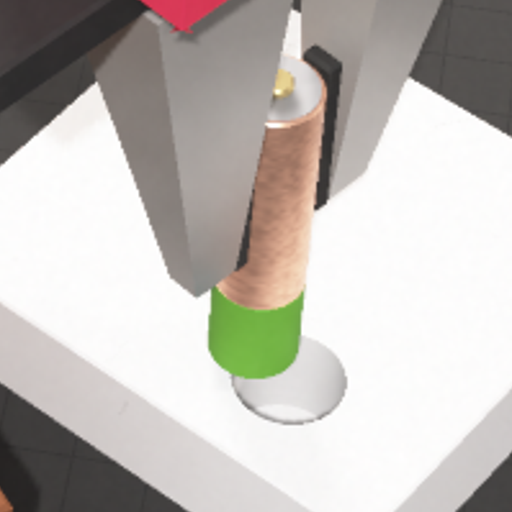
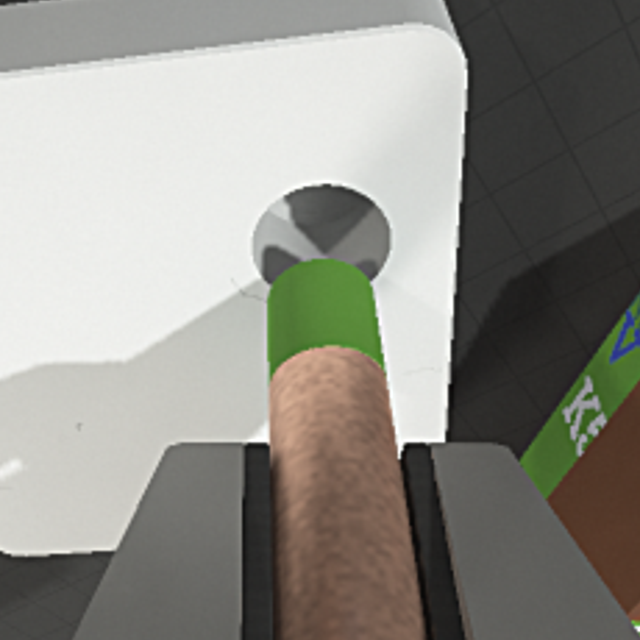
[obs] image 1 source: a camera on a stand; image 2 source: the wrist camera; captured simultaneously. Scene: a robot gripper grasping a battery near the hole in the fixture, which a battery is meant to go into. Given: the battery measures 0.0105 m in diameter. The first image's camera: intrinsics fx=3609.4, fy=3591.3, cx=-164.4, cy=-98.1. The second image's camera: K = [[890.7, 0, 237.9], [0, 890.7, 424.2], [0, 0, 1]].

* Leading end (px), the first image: (252,344)
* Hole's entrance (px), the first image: (289,378)
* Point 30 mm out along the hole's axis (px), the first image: (307,208)
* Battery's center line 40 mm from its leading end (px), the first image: (274,112)
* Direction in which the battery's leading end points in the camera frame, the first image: [0.02, 0.71, 0.71]
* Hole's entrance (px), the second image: (321,246)
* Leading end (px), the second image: (320,300)
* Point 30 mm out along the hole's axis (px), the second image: (343,490)
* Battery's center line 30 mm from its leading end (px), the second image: (341,549)
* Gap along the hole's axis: 1 mm
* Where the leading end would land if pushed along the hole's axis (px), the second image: (319,293)
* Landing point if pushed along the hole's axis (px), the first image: (252,350)
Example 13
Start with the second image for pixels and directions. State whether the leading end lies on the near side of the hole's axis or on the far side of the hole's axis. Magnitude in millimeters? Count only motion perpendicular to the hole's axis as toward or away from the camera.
Far side, 6 mm
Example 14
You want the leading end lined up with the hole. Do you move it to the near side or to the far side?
Near side
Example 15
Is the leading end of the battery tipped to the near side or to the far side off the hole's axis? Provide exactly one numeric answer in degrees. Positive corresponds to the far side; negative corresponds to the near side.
0
